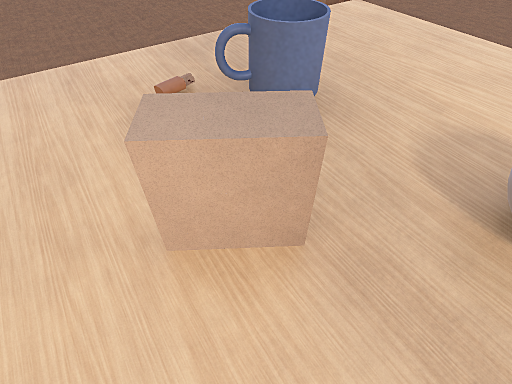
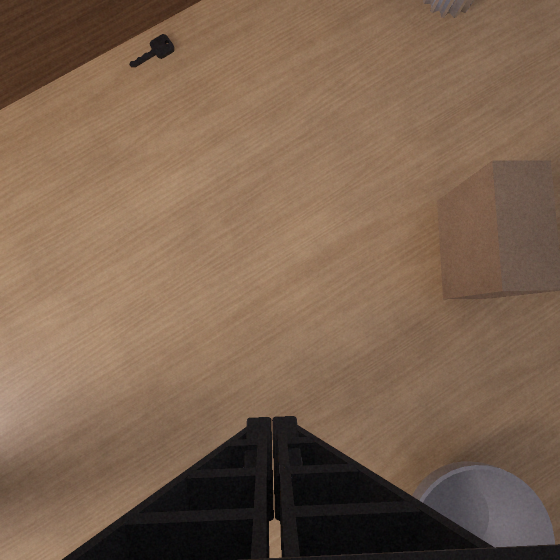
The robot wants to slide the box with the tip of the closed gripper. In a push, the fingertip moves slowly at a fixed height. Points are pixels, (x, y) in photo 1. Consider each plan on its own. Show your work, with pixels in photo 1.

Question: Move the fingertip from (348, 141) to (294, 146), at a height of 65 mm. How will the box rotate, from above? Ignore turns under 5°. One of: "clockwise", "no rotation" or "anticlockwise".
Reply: Center of mass: (232, 178)
Looking along the push, its line passes 1 mm right of the center of mass.
That leaves almost no lever to turn it.
Answer: no rotation

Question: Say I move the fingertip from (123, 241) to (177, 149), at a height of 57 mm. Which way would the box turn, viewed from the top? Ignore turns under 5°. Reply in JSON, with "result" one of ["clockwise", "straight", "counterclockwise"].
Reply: Center of mass: (232, 178)
Looking along the push, its line passes 36 mm left of the center of mass.
Pushing on the left turns it clockwise.
Answer: {"result": "clockwise"}
